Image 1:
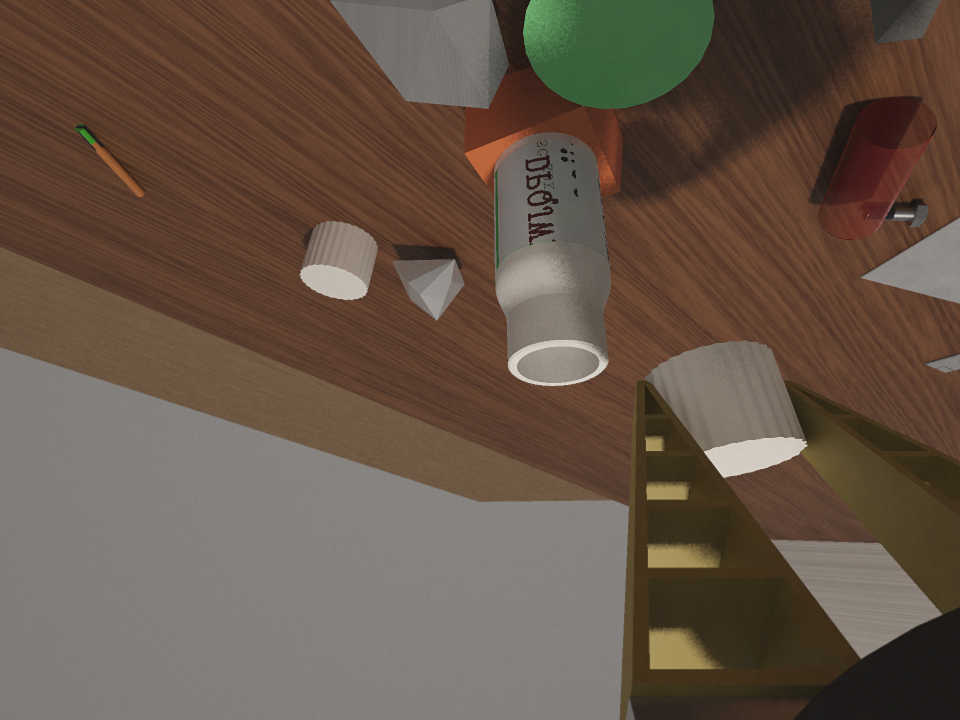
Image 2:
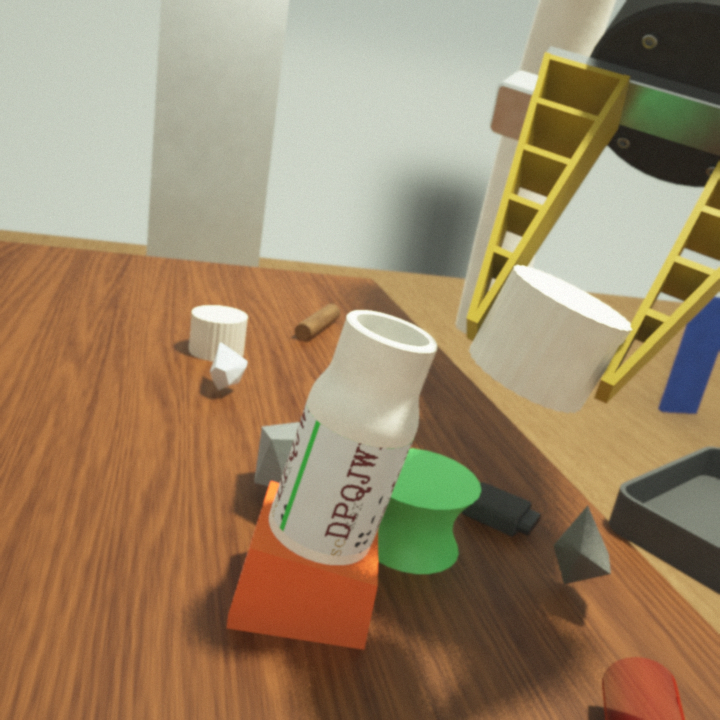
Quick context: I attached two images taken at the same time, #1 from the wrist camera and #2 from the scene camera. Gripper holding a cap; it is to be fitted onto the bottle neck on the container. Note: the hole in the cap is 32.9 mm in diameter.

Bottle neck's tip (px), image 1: [557, 365]
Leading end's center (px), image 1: [706, 371]
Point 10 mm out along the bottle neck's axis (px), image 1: [559, 395]
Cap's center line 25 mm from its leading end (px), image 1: [731, 450]
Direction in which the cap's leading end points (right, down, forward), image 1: [-0.11, -0.88, 0.45]
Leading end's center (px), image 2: [524, 376]
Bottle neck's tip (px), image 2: [393, 329]
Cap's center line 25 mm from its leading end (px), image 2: [567, 305]
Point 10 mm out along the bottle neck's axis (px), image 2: [403, 301]
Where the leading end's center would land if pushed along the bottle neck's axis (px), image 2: [519, 387]
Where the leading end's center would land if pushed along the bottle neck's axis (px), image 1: [704, 360]
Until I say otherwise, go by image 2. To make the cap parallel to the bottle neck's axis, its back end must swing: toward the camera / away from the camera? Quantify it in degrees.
Away, 2 degrees
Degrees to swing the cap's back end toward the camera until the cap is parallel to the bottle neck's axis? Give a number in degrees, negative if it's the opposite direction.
-2
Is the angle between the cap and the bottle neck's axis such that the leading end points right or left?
Left
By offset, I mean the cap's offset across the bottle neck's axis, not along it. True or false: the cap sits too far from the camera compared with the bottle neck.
False
